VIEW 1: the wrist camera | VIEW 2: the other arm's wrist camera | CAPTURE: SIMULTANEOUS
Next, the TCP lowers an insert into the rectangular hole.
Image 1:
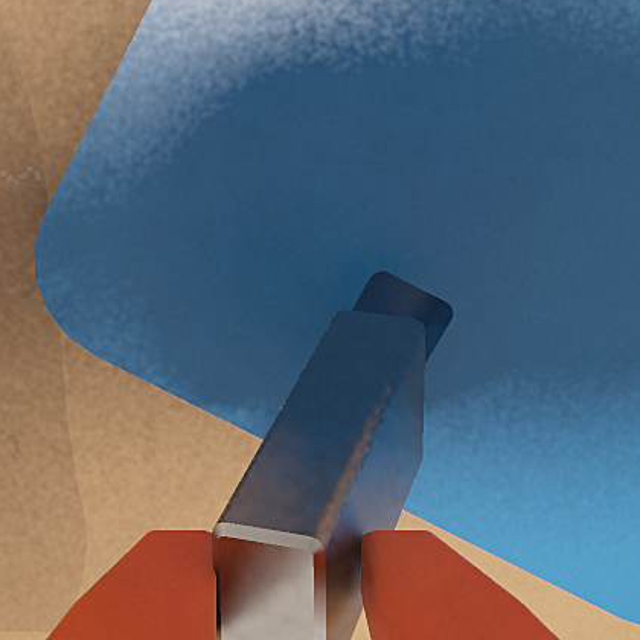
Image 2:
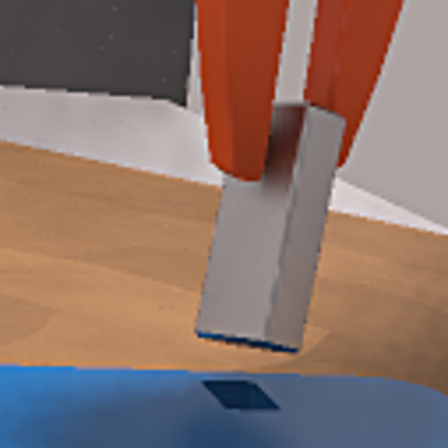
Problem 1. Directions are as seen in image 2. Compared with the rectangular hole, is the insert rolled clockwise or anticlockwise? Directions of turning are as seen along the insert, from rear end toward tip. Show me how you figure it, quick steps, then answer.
Across its tip, its midline runs from x=229, y=341 to x=262, y=349
Matched to the rectangular hole, that would run from x=223, y=340 to x=268, y=350
So it's rolled about 27° anticlockwise
So: anticlockwise

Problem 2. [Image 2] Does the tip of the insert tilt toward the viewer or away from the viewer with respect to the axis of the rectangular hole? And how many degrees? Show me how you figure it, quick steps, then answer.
If it were straight, the insert would be seen about 77° from end-on
It's seen about 93° from end-on
Its rear end leans 93 - 77 = 16° away from the viewer, so its tip points toward the viewer
So: toward, 16°

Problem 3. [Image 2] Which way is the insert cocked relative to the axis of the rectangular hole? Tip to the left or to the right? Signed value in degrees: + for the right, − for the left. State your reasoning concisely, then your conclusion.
Tip at x=245, y=345
30 mm back along its center line: x=279, y=173
If it were straight, that would be at x=264, y=170
The difference has a component of 15.7 px to the right
At about 5.89 px/mm, that's 15.7 / 5.89 = 2.7 mm
Its rear end leans asin(2.7 / 30) = 5° that way, so its tip points to the left
So: -5

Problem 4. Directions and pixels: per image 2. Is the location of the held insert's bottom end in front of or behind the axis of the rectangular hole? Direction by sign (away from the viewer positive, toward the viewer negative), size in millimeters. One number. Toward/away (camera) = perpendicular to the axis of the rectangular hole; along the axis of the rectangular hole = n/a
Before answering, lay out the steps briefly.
Image 2: tip at x=245, y=345, rectangular hole at x=240, y=394
Image 1: tip at x=379, y=385, rectangular hole at x=377, y=356
Let g be the gap along the axis, d the offset away from image 2's camera, and s the offset to the right in image 2
s ≈ 0.0 mm
In image 2 it looks 8.4 mm out along the axis: 0.97 g + 0.26 d = 8.4
In image 1 it looks 0.0 mm across the axis (right is positive): -0.77 d - 0.64 s = 0.0
Solving: g = 8.7 mm, d = 0.0 mm
So: 0.0

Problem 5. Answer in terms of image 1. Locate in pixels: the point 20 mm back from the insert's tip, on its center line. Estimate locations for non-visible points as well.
x=331, y=487

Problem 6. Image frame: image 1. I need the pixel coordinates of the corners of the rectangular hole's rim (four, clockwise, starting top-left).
x=376, y=266, x=458, y=308, x=378, y=443, x=298, y=402

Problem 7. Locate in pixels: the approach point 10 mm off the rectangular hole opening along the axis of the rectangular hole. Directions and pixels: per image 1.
x=380, y=390

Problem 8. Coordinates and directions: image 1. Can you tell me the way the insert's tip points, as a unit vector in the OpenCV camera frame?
[0.32, -0.39, 0.87]

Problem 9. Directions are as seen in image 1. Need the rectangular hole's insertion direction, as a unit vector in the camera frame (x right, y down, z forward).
[0.06, -0.28, 0.96]

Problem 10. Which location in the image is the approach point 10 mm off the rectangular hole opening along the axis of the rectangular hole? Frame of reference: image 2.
x=246, y=338

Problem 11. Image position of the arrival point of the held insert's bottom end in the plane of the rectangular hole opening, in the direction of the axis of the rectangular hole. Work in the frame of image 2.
x=240, y=394

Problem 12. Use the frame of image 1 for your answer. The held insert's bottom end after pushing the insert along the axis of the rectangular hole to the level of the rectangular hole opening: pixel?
x=377, y=356
